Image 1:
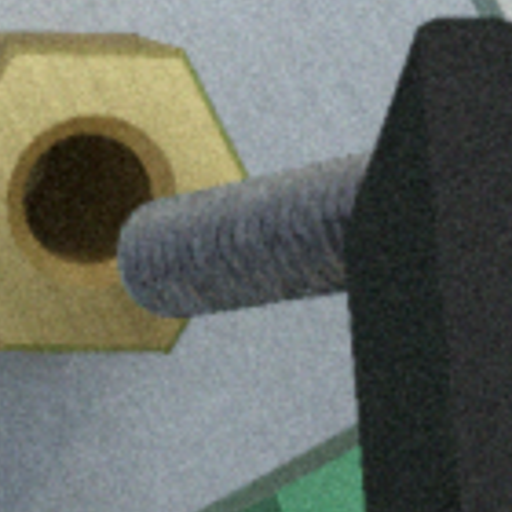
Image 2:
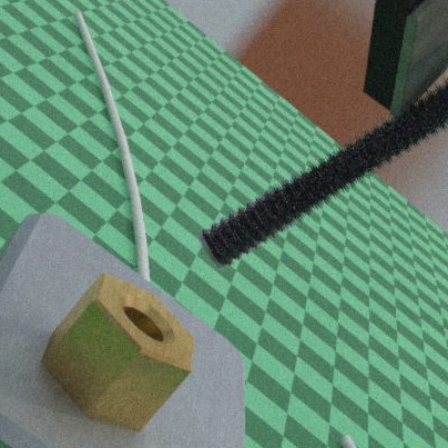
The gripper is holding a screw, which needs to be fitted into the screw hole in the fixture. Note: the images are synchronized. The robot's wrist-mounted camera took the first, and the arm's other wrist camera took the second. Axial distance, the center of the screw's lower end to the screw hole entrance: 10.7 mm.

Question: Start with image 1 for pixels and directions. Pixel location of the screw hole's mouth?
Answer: [92, 201]
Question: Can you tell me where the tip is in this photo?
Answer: [168, 259]
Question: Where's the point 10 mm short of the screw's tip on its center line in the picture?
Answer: [295, 234]
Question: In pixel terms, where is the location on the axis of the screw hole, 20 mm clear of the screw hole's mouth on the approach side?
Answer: [205, 258]
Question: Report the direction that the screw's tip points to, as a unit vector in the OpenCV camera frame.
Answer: [-0.36, 0.08, 0.93]
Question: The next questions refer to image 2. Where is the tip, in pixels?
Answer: [209, 251]
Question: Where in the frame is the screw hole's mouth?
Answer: [147, 318]
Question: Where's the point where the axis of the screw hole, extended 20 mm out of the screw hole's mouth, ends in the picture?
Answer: [263, 181]
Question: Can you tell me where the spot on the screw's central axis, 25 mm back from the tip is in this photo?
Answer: [412, 125]
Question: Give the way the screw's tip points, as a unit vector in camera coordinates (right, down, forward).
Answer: [-0.85, 0.53, 0.07]
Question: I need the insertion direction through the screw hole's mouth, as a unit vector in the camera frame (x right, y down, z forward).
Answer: [-0.63, 0.75, 0.20]
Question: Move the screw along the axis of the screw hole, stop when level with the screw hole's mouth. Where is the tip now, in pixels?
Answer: [147, 325]
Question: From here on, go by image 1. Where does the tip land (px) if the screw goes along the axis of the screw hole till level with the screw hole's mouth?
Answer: [110, 228]
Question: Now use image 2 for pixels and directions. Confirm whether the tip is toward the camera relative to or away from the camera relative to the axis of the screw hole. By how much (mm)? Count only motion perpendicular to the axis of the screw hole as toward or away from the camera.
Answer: Toward, 1 mm
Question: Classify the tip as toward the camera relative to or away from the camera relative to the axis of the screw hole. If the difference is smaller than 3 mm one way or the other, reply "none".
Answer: none
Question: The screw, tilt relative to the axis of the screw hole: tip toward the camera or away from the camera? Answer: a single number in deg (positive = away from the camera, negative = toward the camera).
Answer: -7
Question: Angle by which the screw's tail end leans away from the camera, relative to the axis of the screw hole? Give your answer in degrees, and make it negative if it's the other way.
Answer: 7
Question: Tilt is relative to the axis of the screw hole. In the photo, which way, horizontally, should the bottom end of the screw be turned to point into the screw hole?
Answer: Right
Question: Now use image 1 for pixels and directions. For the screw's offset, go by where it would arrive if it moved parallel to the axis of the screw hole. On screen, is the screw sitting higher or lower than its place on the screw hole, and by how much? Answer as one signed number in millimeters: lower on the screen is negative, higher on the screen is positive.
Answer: -1 mm
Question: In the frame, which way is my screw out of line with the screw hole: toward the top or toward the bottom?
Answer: bottom
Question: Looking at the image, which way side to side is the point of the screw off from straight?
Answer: Left
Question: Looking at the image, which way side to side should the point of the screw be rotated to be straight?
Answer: Right
